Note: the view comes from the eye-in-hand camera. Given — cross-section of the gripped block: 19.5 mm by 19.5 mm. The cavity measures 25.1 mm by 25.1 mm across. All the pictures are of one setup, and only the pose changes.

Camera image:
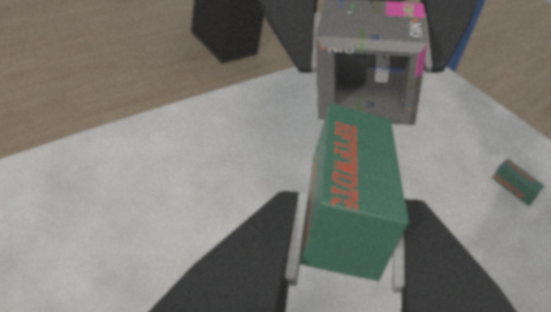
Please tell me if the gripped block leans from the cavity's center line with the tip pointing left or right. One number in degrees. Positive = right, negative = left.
-3
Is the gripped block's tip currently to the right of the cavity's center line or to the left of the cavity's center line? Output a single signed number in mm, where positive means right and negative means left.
-4.8
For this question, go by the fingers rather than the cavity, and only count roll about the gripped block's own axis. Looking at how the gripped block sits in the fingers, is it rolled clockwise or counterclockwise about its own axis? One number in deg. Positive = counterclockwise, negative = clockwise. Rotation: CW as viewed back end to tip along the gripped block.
-15
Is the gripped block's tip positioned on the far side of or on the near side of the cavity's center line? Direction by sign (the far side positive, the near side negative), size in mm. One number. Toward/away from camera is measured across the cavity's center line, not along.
4.2

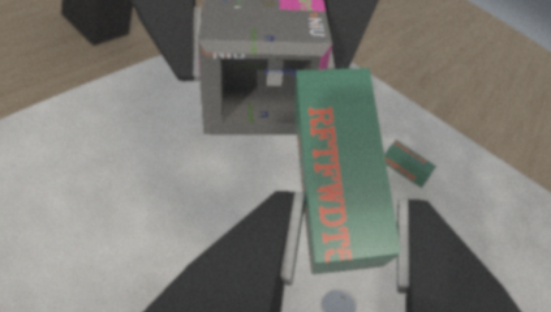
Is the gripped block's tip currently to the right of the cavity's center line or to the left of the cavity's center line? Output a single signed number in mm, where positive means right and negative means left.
18.8
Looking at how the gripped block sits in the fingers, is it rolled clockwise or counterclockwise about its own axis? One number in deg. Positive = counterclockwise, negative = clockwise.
-8
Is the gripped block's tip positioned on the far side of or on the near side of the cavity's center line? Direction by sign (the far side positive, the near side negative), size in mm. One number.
-2.3
